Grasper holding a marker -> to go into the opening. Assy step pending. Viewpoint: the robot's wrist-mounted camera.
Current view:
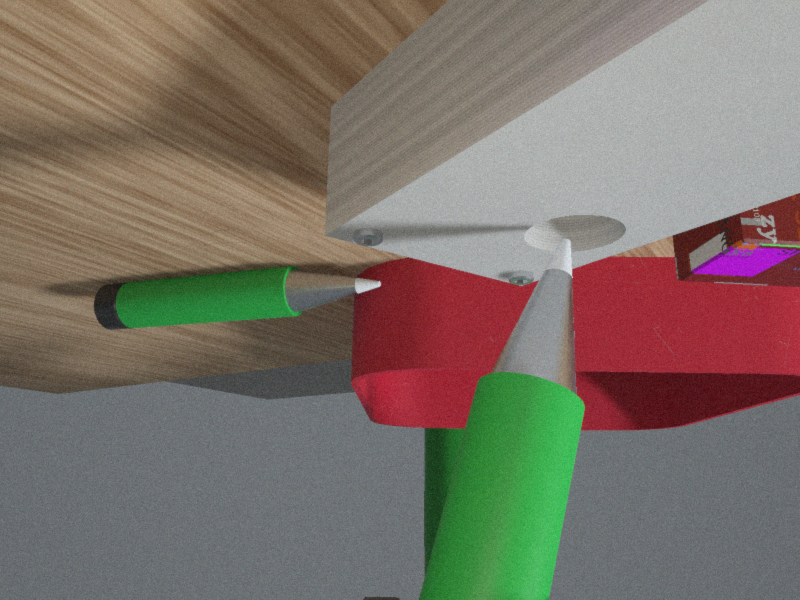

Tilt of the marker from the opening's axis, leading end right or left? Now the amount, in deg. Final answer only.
12.8° right

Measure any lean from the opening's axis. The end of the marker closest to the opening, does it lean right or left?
It leans right.

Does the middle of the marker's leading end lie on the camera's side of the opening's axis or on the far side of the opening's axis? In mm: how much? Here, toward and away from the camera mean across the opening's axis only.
4.7 mm to the camera's side

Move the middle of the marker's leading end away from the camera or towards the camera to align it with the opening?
Away

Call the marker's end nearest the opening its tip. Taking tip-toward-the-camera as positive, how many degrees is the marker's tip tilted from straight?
-14.9 degrees
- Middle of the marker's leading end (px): (565, 241)
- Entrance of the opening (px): (574, 234)
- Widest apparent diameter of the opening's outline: 102 px
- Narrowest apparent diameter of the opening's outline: 36 px
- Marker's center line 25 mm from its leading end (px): (533, 379)
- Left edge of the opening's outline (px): (524, 238)
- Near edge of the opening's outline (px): (573, 215)
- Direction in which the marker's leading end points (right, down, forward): [0.29, -0.85, 0.44]
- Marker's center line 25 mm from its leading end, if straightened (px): (573, 394)
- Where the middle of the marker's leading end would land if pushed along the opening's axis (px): (564, 224)
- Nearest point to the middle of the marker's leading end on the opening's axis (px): (575, 250)
